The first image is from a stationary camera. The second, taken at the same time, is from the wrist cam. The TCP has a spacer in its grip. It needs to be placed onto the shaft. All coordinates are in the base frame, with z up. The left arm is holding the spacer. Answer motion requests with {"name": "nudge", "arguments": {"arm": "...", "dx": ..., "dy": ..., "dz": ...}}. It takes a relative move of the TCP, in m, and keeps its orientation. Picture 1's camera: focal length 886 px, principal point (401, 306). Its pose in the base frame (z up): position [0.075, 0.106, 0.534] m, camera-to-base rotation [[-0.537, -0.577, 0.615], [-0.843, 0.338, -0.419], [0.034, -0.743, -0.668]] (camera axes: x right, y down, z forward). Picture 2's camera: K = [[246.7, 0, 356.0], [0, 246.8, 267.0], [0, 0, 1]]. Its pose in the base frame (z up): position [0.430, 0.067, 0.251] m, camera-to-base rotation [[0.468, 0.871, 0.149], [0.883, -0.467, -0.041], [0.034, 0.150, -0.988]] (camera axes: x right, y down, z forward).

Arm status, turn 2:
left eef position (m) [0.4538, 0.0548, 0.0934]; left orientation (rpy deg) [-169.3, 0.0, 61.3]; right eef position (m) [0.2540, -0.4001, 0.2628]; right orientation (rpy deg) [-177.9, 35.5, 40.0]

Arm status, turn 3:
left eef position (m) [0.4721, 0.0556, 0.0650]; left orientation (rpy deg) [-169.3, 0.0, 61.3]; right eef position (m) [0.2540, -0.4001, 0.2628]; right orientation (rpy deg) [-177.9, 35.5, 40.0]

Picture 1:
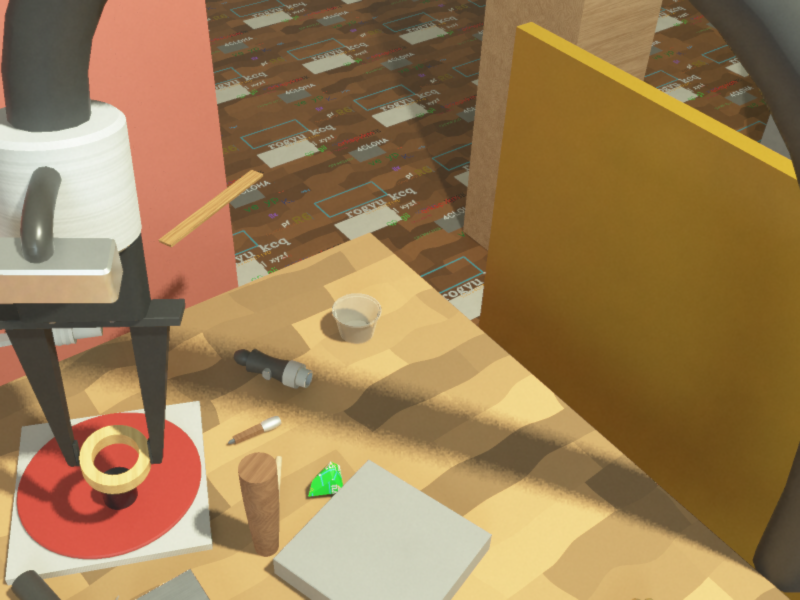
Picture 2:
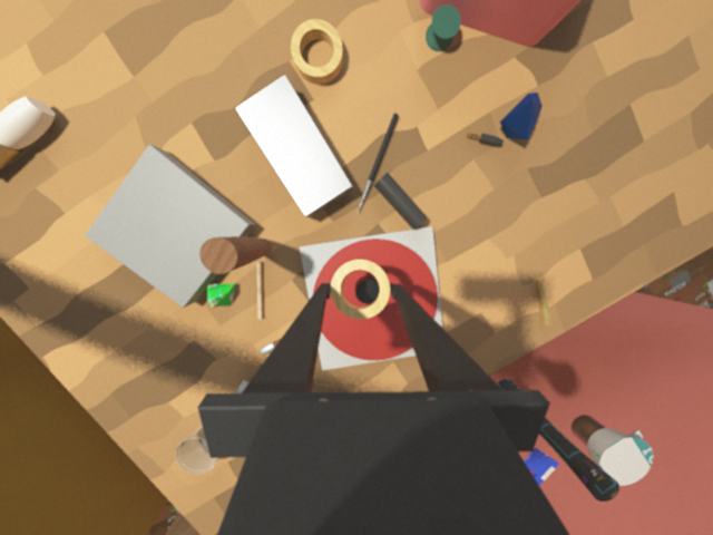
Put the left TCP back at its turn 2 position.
{"name": "nudge", "arguments": {"arm": "left", "dx": -0.0183, "dy": -0.0008, "dz": 0.0284}}
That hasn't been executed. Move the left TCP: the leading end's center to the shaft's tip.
{"name": "nudge", "arguments": {"arm": "left", "dx": 0.0136, "dy": 0.0017, "dz": -0.0327}}
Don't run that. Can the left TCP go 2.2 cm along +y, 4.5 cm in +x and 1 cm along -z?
{"name": "nudge", "arguments": {"arm": "left", "dx": 0.0450, "dy": 0.0220, "dz": -0.0100}}
